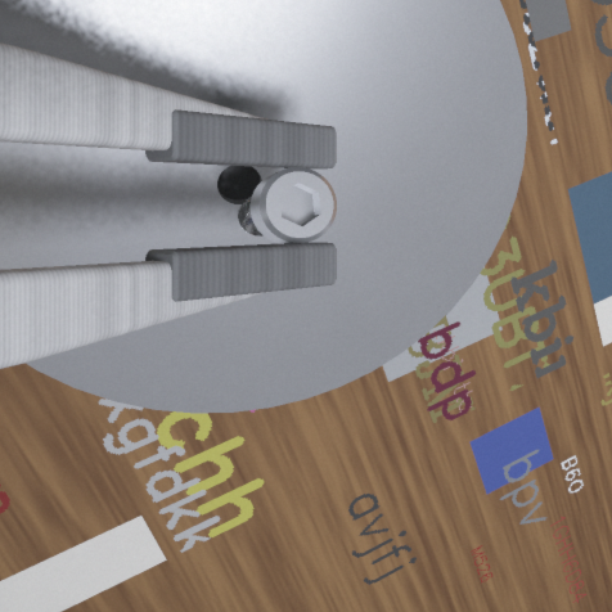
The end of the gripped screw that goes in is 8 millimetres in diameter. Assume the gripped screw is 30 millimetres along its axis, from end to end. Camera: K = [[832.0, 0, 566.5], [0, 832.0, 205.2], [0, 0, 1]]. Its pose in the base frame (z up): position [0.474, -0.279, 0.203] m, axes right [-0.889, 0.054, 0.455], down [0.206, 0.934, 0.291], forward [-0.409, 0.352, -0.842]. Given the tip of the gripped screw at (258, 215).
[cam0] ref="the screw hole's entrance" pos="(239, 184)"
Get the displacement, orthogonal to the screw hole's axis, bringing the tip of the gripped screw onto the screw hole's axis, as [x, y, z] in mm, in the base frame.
[0.8, 0.0, 0.0]

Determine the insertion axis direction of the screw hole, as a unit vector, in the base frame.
[0.00, 0.00, -1.00]

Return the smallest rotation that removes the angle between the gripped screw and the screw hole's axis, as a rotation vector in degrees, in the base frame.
[-20, 8, 0]

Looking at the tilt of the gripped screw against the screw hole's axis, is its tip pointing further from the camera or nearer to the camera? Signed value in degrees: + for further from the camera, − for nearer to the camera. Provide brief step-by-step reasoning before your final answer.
Tip at (258, 215)
30 mm back along its center line: (299, 204)
If it were straight, that would be at (285, 271)
The difference has a component of 51.2 px nearer to the camera
At about 5.78 px/mm, that's 51.2 / 5.78 = 8.9 mm
Its rear end leans asin(8.9 / 30) = 17° that way, so its tip points further from the camera
Final answer: +17

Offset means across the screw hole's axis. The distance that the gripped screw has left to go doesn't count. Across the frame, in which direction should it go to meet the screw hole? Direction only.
left

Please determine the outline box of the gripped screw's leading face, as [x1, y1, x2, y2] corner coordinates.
[237, 196, 279, 235]

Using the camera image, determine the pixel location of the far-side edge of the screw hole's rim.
(248, 202)

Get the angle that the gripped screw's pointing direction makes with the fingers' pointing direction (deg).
64°

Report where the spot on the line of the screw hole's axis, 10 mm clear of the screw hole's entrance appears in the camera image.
(245, 197)

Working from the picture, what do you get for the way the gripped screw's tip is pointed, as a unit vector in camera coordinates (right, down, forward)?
[-0.53, 0.07, 0.84]

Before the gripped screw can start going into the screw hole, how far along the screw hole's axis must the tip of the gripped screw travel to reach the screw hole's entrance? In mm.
23.1 mm

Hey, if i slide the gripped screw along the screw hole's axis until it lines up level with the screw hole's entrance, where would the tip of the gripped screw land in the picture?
(243, 183)
